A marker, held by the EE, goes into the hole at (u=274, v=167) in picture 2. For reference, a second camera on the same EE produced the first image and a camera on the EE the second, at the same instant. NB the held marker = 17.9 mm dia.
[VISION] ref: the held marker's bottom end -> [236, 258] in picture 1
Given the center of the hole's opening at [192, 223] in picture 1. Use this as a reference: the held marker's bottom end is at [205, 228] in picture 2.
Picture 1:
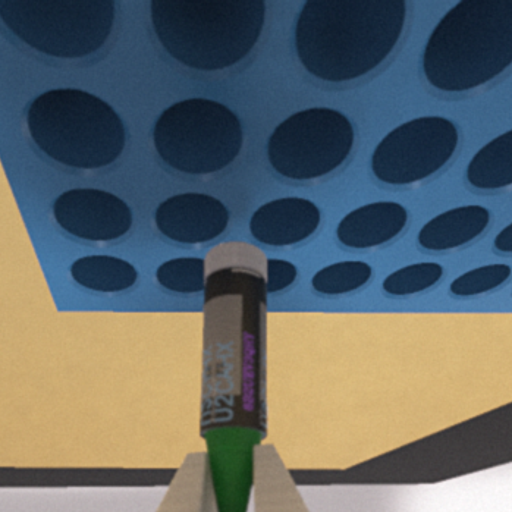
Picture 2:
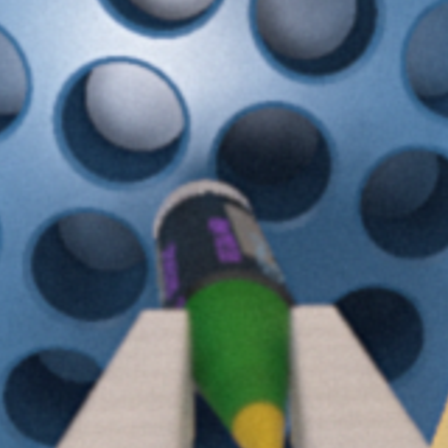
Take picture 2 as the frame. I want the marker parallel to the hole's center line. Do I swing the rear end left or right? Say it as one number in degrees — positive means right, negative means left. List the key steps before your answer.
Leading end at [205, 228]
50 mm back along its center line: [232, 328]
If it were straight, that would be at [195, 332]
The difference has a component of 36.7 px right
At about 7.71 px/mm, that's 36.7 / 7.71 = 4.8 mm
Its rear end leans asin(4.8 / 50) = 6° that way, so its leading end points left
Final answer: -6
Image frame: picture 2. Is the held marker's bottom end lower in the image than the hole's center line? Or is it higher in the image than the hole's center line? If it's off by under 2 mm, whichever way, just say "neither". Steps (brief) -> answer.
Leading end at [205, 228], hole at [274, 167]
Gap along the axis ≈ 19.8 mm
Pushed straight in, it lands at [207, 202]
Its miss has a component of 32.8 px down in the image
Scale that way ≈ 4.98 px/mm
Offset = 32.8 / 4.98 = 6.6 mm
Final answer: Lower
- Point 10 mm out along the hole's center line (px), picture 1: [194, 250]
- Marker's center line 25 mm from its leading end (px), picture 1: [234, 337]
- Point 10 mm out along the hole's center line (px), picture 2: [276, 179]
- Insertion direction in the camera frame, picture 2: [-0.10, -0.35, 0.93]
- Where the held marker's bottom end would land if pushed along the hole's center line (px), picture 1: [230, 201]
